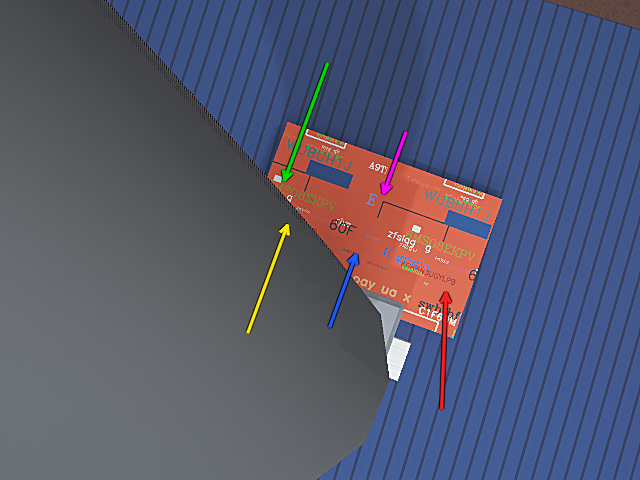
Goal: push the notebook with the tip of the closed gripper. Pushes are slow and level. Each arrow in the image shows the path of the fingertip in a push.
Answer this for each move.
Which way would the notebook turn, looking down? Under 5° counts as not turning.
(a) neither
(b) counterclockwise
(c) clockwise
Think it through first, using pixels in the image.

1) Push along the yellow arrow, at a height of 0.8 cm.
Center of mass: [369, 229]
Path: [248, 332] to [287, 225]
Looking along the push, its line passes 5.3 cm left of the center of mass.
Pushing on the left turns it clockwise.
Answer: c
